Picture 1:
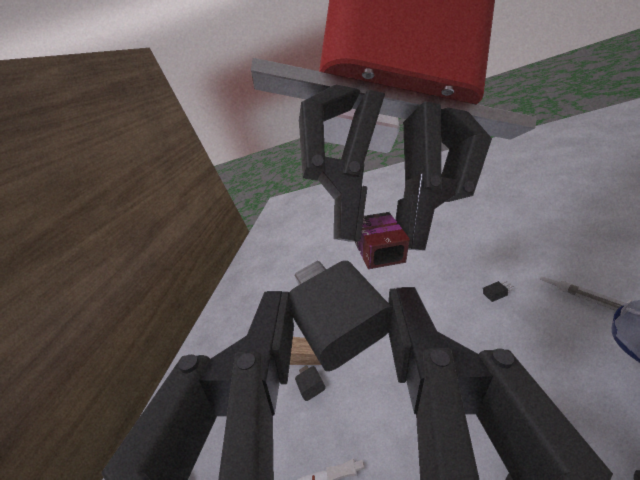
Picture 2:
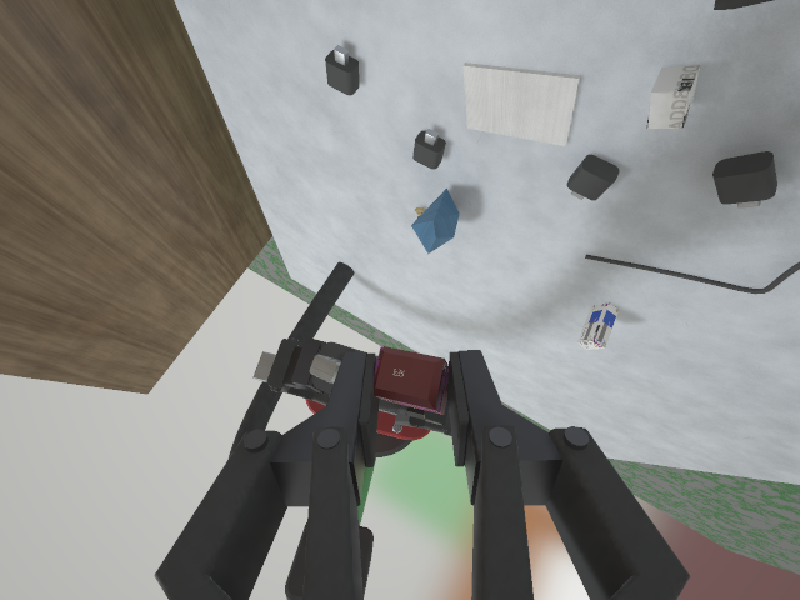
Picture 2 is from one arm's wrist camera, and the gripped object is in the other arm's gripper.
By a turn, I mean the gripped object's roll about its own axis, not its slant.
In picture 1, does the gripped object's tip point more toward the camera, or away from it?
Away

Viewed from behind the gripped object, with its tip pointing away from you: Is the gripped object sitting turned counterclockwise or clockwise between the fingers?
Counterclockwise

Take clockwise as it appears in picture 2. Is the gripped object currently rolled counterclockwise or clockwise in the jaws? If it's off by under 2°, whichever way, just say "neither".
Clockwise

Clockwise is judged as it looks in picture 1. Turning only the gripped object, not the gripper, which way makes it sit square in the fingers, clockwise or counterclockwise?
Clockwise
